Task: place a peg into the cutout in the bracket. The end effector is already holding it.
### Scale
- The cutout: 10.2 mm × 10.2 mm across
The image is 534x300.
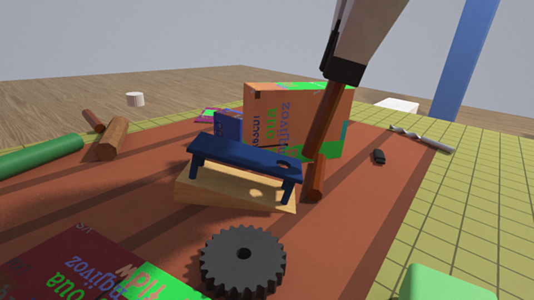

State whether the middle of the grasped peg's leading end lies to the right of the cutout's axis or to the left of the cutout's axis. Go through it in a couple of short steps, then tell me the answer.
Tip at [308, 155], cutout at [283, 163]
Gap along the axis ≈ 11.5 mm
Pushed straight in, it lands at [302, 170]
Its miss has a component of 20.0 px to the right
Scale that way ≈ 1.5 px/mm
Offset = 20.0 / 1.5 = 13.3 mm
Answer: right

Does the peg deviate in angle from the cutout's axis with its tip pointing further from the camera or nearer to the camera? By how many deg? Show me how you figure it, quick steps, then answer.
If it were straight, the peg would be seen about 68° from end-on
It's seen about 68° from end-on
Its tail end leans 68 - 68 = 0°
Answer: 0 degrees
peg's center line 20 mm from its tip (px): [319, 127]
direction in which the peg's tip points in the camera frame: [-0.27, 0.87, 0.41]
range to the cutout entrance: 17.8 cm
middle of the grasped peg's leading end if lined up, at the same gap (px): [288, 149]
